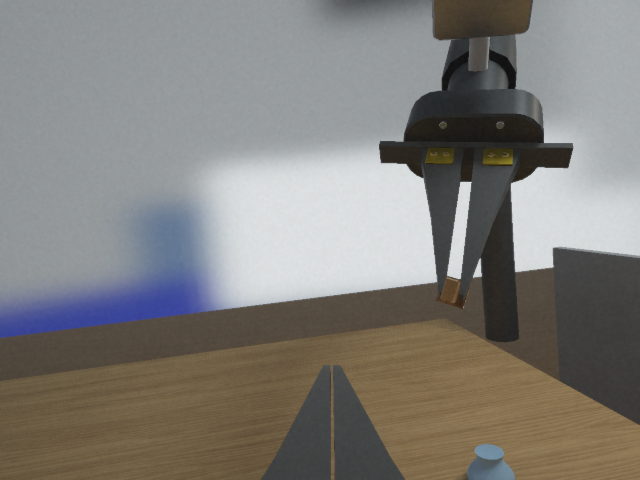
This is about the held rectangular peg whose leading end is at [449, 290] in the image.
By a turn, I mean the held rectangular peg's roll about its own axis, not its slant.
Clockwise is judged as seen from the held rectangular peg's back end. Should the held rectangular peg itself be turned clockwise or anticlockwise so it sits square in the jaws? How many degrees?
Clockwise, 11°

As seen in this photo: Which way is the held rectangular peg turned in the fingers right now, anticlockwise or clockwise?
Clockwise

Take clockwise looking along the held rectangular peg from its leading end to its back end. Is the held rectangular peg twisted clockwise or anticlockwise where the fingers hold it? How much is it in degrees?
Clockwise, 11°
